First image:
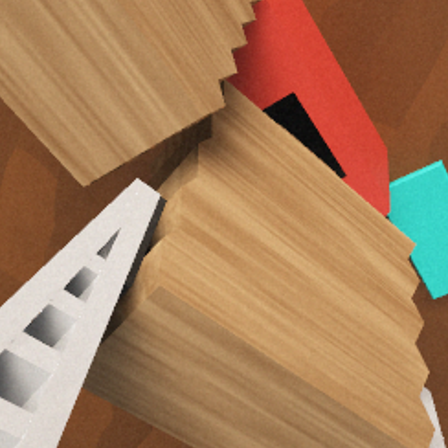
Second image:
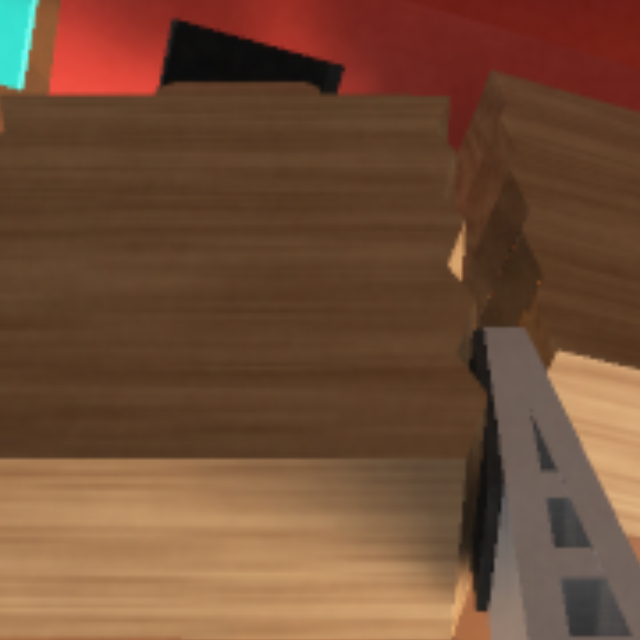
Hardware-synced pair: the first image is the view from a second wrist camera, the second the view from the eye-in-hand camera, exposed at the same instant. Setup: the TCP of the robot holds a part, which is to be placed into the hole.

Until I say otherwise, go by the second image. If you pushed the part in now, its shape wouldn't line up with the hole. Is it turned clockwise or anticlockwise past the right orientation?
It's turned anticlockwise past it.
